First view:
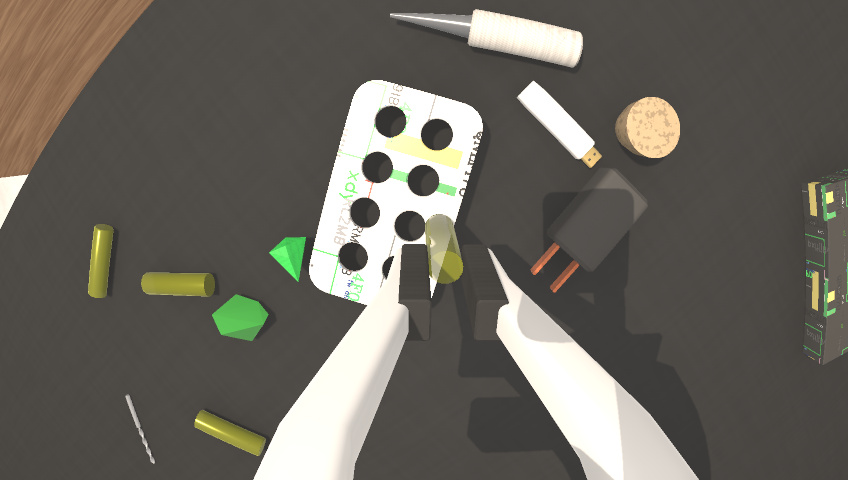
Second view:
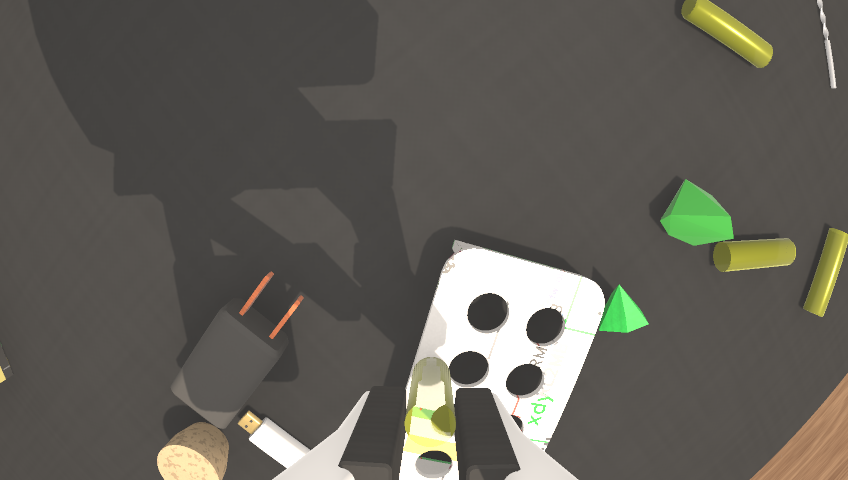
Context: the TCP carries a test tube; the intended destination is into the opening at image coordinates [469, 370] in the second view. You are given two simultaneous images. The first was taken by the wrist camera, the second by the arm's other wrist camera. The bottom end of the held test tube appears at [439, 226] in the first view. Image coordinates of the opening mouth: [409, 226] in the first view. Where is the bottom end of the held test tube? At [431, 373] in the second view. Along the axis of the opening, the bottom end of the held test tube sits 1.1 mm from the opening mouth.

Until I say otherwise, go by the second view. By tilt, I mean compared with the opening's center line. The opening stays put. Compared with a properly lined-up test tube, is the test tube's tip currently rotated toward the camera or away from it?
The tip is rotated 10° away from the camera.
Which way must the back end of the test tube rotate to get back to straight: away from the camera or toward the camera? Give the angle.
Away from the camera, 10°
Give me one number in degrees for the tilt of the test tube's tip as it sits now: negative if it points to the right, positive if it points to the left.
-2°
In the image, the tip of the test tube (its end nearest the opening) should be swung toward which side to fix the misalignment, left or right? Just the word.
left
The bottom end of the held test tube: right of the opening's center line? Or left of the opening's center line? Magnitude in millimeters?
12.0 mm left
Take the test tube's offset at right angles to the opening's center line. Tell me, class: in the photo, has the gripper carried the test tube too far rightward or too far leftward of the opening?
It has carried it too far leftward.
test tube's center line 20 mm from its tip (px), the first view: [441, 244]
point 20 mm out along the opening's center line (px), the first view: [405, 235]
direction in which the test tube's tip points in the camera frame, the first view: [-0.02, -0.35, 0.94]
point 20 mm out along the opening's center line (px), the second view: [478, 401]
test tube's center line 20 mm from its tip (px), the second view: [430, 394]
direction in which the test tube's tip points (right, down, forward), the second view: [0.02, 0.00, 1.00]
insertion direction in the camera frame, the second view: [-0.04, -0.17, 0.98]
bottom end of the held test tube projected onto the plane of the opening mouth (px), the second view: [431, 372]
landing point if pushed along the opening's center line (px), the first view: [439, 226]
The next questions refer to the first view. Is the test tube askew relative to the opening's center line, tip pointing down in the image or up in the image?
up
